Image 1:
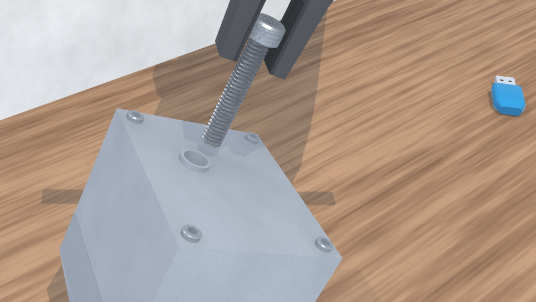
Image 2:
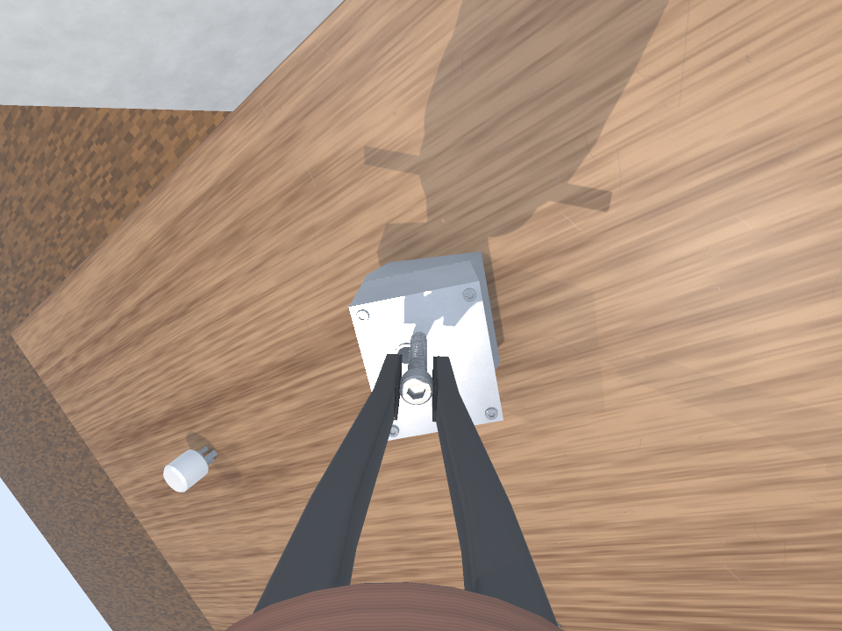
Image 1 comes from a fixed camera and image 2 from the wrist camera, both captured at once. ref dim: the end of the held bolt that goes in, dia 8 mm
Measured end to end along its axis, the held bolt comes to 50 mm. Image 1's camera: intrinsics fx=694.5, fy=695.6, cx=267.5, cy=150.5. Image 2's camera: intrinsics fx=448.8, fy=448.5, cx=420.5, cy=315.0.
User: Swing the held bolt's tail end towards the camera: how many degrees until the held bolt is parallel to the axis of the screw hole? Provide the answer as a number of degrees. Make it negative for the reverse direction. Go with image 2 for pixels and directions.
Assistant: 1.5

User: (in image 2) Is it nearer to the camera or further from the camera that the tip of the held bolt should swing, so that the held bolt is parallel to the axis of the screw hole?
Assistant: Further

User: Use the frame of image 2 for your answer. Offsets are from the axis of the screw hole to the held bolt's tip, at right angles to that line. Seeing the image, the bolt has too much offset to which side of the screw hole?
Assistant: The right

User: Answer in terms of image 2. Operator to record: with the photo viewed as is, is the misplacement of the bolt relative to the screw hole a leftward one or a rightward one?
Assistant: Rightward

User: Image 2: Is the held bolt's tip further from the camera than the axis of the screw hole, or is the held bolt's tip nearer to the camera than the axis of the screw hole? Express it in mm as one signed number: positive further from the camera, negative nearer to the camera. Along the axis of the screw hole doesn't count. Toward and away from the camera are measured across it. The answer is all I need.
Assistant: -10.1

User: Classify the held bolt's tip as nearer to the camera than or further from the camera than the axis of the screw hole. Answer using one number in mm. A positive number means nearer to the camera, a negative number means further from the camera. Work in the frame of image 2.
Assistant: 10.1

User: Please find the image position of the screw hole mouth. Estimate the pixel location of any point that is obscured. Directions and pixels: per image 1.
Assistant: (195, 158)

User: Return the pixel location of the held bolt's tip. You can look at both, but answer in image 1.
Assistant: (210, 141)

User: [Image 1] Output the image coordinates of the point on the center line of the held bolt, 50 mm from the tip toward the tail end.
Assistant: (269, 21)

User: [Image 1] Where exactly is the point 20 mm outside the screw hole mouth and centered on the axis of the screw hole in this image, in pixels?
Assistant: (218, 111)

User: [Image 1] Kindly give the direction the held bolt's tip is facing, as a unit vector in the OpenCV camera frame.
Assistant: [-0.43, 0.79, 0.44]

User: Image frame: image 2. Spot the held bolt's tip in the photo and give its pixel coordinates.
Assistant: (418, 338)

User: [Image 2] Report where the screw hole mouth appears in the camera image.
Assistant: (406, 355)

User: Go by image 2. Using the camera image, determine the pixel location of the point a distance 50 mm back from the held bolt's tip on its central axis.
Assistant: (416, 391)

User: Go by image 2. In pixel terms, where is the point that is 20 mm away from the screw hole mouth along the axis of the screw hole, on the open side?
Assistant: (404, 373)

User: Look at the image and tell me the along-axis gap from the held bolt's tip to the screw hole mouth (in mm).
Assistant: 2.9 mm

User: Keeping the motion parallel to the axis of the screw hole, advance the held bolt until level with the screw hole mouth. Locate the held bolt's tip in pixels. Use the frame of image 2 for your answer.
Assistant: (418, 336)

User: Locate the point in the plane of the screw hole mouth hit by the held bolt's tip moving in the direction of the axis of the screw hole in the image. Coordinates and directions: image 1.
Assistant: (207, 148)

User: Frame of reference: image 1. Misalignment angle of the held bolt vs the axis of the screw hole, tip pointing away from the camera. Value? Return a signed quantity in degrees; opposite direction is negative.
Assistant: 1.5
